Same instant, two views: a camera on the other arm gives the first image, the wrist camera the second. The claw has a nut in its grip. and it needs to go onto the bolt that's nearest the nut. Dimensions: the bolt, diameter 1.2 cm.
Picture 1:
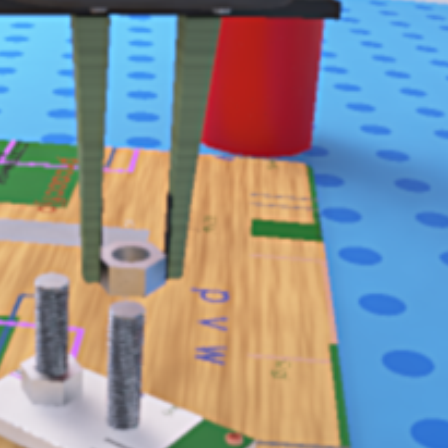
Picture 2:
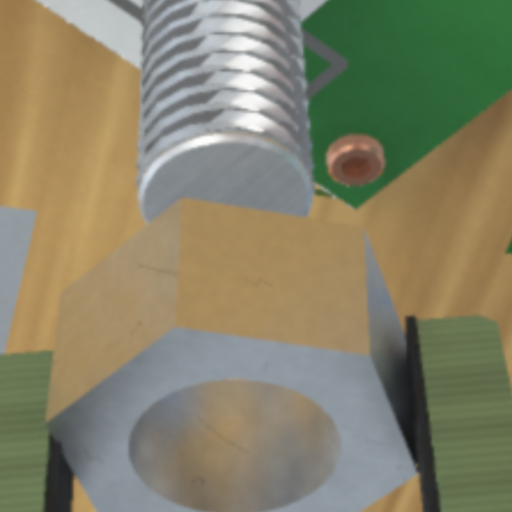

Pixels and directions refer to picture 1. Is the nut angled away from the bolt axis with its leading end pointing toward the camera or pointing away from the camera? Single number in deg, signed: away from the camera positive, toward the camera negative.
1
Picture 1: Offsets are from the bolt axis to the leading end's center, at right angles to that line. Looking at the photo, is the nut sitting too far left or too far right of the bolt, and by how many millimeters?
Too far right, 0.7 mm
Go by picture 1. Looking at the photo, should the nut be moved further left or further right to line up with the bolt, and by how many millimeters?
Further left, 0.7 mm
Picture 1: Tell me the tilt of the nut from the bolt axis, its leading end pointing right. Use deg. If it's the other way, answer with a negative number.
2
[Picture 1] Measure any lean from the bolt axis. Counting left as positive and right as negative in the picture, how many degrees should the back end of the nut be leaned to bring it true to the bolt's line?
-2°
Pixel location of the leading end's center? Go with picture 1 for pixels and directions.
(130, 283)
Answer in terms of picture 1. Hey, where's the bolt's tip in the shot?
(127, 308)
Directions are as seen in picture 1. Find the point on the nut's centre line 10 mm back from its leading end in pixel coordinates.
(130, 254)
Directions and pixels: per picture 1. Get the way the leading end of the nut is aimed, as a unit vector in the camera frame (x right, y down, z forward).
[-0.03, 0.89, 0.46]
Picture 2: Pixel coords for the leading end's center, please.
(238, 315)
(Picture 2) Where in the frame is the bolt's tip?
(225, 202)
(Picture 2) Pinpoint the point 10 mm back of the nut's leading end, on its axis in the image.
(235, 446)
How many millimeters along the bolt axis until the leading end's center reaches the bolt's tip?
9.3 mm
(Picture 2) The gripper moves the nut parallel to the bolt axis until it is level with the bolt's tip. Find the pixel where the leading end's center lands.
(234, 208)
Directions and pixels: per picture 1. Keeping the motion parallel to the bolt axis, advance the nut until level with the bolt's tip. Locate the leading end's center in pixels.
(129, 309)
